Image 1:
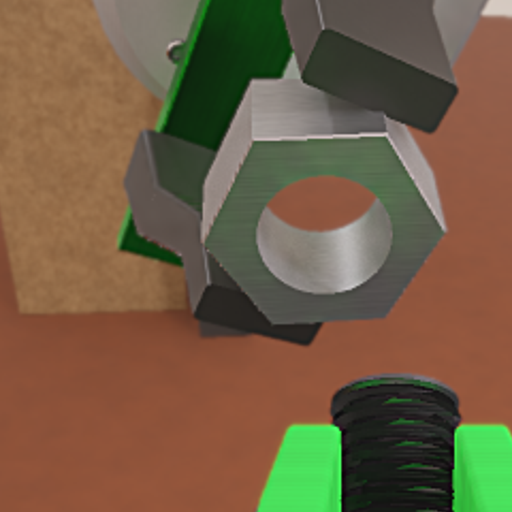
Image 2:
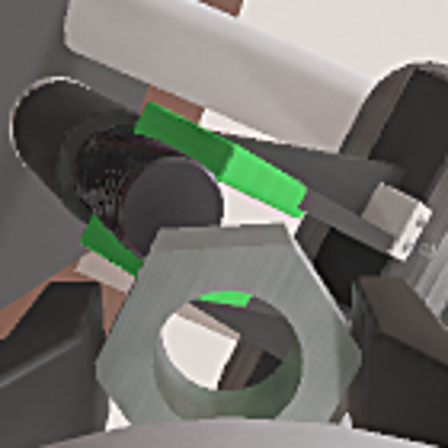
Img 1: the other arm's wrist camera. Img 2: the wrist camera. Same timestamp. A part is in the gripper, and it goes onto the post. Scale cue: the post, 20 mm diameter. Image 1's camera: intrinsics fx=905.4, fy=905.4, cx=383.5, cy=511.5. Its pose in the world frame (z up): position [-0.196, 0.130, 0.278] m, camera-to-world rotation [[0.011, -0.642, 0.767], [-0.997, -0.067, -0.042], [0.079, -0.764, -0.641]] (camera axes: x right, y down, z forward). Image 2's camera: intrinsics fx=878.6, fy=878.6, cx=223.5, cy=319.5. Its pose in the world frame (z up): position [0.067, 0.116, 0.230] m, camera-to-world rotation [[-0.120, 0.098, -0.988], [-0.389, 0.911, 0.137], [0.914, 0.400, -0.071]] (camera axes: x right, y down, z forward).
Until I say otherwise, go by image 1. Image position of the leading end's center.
[325, 238]

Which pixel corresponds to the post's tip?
[395, 399]

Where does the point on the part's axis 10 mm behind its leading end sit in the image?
[321, 201]

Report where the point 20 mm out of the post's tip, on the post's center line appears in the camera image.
[394, 281]

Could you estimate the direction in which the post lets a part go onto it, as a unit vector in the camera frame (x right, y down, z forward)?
[0.00, 0.96, -0.29]

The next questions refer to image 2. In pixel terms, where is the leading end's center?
[227, 328]

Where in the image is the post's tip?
[173, 213]

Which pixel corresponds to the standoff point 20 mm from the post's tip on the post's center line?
[216, 245]

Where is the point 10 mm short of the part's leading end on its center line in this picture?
[227, 348]

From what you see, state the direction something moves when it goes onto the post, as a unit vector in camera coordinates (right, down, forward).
[-0.37, -0.35, 0.86]

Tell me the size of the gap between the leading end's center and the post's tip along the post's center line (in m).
0.0235

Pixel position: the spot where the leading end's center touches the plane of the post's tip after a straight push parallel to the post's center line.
[177, 281]

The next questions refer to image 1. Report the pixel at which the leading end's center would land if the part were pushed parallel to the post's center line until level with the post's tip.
[321, 380]

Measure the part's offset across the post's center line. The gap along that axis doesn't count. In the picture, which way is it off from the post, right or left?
left

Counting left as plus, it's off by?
10.7 mm

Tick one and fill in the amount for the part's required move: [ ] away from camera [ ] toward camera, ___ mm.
Away from camera, 6.2 mm

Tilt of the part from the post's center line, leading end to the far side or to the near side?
Near side

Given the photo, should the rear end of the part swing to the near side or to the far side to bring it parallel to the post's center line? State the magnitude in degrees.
22.3° to the near side

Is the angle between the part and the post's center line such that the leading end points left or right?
Right

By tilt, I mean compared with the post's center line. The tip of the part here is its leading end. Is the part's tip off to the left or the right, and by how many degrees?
The right, 4.7°
